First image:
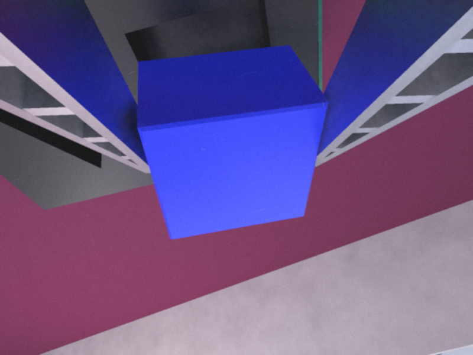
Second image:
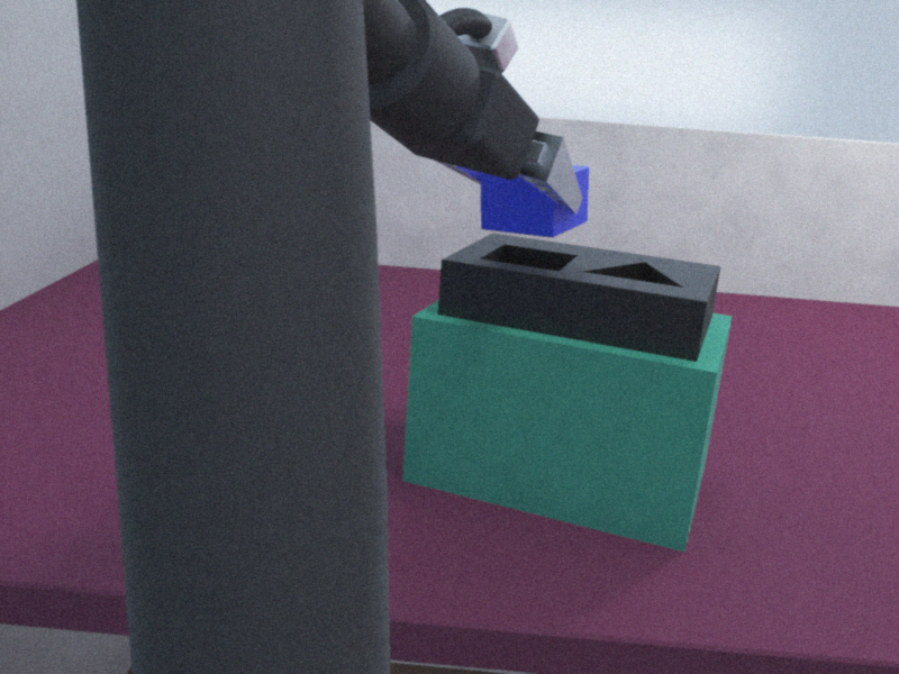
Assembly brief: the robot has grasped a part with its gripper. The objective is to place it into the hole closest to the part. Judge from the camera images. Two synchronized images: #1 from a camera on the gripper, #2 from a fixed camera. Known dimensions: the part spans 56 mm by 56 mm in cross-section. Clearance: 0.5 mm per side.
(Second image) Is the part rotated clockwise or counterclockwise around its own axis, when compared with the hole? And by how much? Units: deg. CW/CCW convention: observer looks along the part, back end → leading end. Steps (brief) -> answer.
Across its leading end, its midline runs from [501, 222] to [569, 229]
Matched to the hole, that would run from [498, 223] to [572, 228]
So it's rolled about 11° clockwise
Final answer: Clockwise, 11 deg
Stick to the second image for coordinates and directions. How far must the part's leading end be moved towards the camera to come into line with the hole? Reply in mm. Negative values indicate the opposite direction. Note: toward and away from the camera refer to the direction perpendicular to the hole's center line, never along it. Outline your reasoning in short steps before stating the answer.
The second image: leading end at [534, 225], hole at [530, 257]
The first image: leading end at [219, 114], hole at [211, 76]
Let g be the gap along the axis, d the offset away from the second image's camera, and s the offset to the right in the second image
s ≈ 1.1 mm
In the second image it looks 22.2 mm out along the axis: 0.97 g + 0.22 d = 22.2
In the first image it looks 16.2 mm out along the axis: 0.55 g + 0.78 d + 0.31 s = 16.2
Solving: g = 21.8 mm, d = 5.0 mm
Final answer: 5.0
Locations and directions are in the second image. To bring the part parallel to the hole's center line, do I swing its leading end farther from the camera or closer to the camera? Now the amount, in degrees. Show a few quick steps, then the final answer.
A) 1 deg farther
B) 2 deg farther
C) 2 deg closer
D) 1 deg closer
If it were straight, the part would be seen about 79° from end-on
It's seen about 77° from end-on
Its back end leans 79 - 77 = 2° closer to the camera, so its leading end points farther from the camera
Final answer: C
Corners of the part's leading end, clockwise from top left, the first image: [141, 62], [286, 46], [276, 152], [167, 168]
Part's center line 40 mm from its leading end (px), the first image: [238, 181]
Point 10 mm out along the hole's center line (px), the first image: [213, 88]
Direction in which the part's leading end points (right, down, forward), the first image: [-0.20, -0.71, 0.68]
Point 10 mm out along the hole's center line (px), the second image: [531, 243]
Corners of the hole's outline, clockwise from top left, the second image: [479, 258], [504, 244], [578, 255], [558, 271]
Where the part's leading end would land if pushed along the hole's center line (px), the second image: [531, 255]
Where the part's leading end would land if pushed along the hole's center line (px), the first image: [215, 85]
